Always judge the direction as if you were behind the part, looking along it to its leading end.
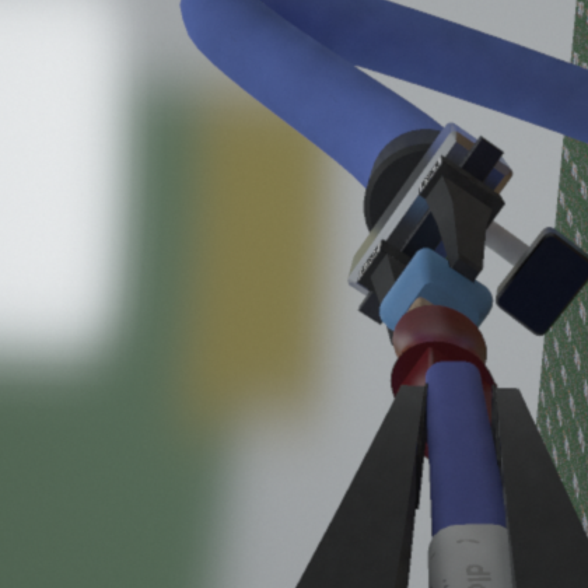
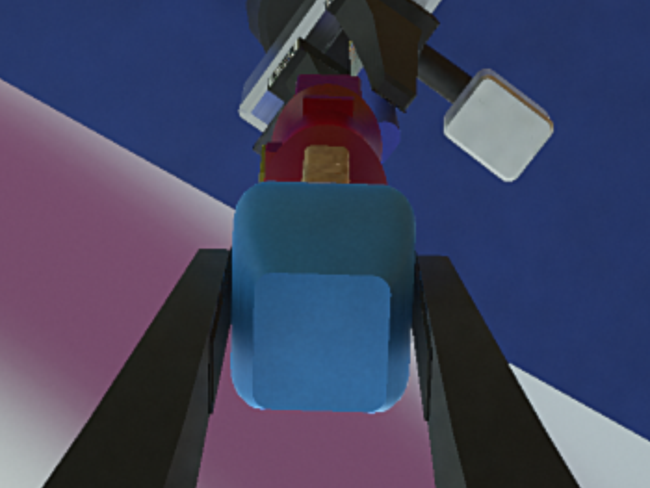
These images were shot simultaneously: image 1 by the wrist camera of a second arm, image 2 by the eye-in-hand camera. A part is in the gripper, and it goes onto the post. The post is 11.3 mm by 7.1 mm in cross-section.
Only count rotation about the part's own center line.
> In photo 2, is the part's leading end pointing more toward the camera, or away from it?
away
